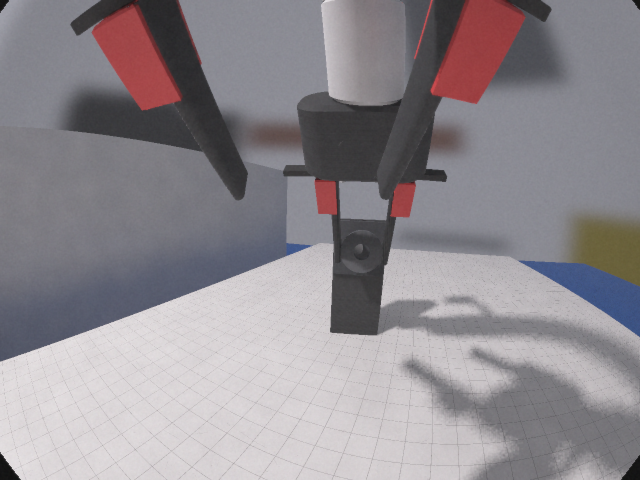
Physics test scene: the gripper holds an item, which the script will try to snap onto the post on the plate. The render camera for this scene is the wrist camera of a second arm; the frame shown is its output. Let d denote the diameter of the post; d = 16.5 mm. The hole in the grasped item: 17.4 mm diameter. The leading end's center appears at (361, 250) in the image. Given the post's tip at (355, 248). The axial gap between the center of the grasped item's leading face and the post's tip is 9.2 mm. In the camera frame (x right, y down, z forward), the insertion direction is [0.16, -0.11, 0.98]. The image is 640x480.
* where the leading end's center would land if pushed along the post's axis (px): (361, 248)
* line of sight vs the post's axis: 10 degrees
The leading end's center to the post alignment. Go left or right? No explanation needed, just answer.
left
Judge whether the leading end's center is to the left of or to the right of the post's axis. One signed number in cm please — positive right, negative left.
0.65
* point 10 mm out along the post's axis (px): (355, 249)
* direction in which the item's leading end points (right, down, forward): [0.16, -0.08, 0.98]
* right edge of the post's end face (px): (363, 248)
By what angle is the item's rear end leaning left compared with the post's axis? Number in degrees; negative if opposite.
0
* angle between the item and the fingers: 48 degrees
